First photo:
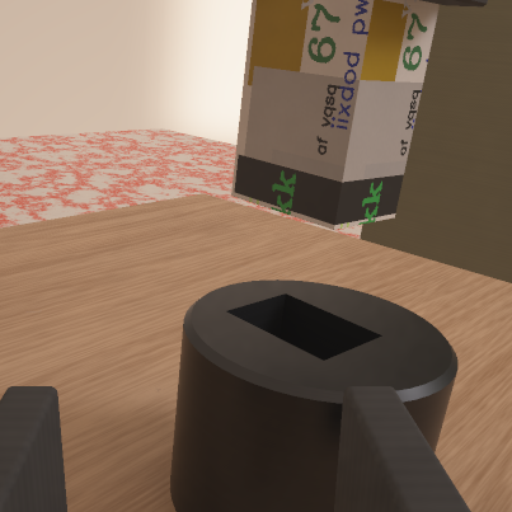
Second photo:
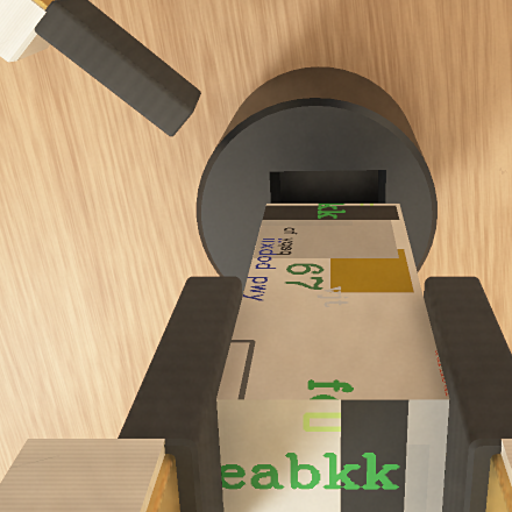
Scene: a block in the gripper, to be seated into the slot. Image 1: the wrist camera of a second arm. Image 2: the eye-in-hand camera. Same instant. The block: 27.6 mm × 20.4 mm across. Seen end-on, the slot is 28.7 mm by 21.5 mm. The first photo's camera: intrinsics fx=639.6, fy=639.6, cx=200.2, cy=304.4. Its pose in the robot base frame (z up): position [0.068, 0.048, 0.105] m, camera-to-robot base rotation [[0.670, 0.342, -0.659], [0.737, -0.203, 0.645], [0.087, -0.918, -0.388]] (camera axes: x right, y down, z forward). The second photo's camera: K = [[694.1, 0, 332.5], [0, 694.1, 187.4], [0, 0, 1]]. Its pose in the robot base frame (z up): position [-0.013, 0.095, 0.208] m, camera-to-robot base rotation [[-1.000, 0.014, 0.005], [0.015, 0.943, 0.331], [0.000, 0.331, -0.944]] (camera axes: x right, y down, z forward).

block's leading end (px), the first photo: (311, 206)
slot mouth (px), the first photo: (302, 323)
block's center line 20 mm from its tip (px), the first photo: (326, 107)
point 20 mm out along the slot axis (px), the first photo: (316, 239)
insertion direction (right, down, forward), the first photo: [-0.09, 0.92, 0.39]
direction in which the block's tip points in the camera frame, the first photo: [-0.09, 0.92, 0.39]
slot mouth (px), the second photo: (328, 211)
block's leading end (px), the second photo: (333, 248)
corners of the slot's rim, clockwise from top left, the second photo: (269, 171), (386, 169), (385, 249), (273, 251)
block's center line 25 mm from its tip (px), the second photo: (333, 306)
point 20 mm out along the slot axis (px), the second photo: (327, 244)
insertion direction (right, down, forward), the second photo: [0.00, -0.33, 0.94]
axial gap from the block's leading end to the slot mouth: 27.1 mm
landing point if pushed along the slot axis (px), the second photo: (333, 203)
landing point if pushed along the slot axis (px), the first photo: (292, 323)
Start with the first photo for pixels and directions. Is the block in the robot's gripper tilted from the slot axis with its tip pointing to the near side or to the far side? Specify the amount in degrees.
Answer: 0.0°
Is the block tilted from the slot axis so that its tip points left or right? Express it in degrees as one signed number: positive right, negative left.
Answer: 0.0
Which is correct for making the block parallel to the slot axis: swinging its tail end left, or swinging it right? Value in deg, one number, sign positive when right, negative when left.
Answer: 0.0
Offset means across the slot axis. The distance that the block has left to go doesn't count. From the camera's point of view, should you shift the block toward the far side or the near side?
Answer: The far side
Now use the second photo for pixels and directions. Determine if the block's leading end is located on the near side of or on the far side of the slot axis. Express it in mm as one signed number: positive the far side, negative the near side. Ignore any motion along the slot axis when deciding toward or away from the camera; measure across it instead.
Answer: -2.1
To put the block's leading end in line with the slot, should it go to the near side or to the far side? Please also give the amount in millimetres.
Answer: far side, 2.1 mm
